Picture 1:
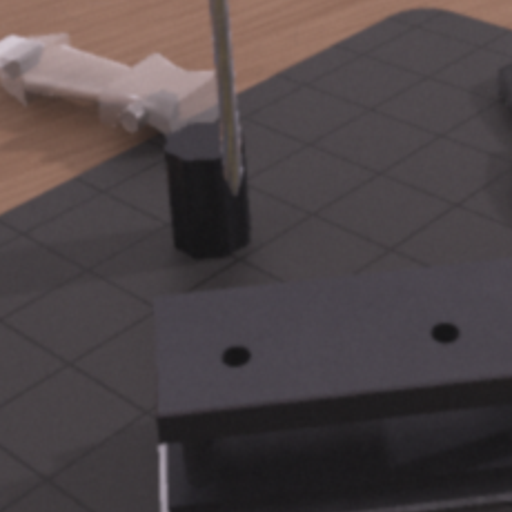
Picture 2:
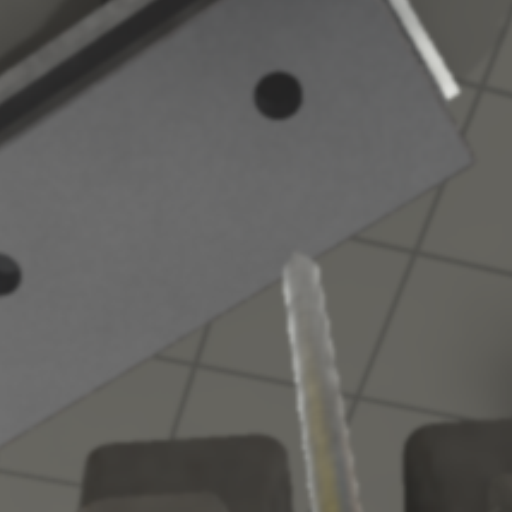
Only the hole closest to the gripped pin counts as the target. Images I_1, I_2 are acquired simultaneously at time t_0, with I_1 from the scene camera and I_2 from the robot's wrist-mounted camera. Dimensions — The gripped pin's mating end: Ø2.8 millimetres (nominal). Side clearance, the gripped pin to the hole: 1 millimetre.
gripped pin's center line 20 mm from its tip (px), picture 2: (315, 367)
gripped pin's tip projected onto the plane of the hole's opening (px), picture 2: (282, 140)
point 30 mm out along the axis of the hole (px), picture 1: (222, 202)
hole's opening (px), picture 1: (236, 356)
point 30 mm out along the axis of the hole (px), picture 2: (294, 210)
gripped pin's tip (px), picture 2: (297, 252)
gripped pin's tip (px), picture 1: (235, 195)
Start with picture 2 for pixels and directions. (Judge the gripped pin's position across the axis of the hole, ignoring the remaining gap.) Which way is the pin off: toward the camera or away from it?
Away from the camera, 4 mm.
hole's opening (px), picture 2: (278, 96)
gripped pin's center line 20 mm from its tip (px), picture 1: (225, 83)
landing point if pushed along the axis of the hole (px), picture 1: (246, 337)
